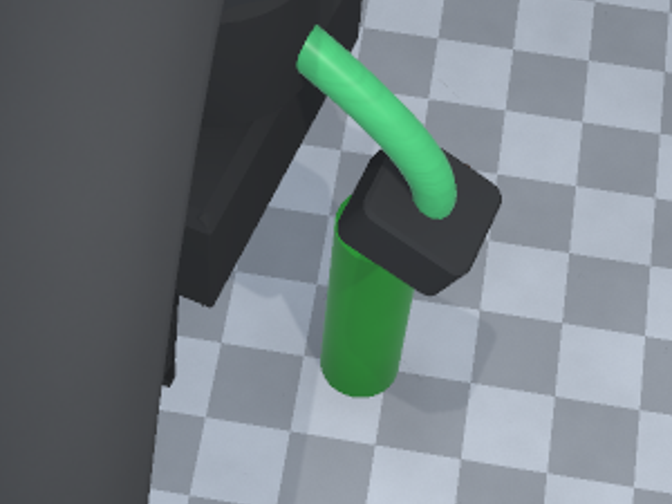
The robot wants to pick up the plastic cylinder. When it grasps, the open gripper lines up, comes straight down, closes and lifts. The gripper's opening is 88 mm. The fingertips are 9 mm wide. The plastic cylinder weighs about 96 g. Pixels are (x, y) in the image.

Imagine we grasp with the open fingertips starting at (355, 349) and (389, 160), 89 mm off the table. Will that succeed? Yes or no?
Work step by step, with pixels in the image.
Way in: clear.
The fingers overlap it by 25 mm from their tips.
Width at the pads: 34 mm
Once gripped, the pads press on it head-on.
Weight: about 96 g
Center of mass: (369, 298), 2 mm horizontally from the middle of where it's gripped
The pads can hold that.
Answer: Yes
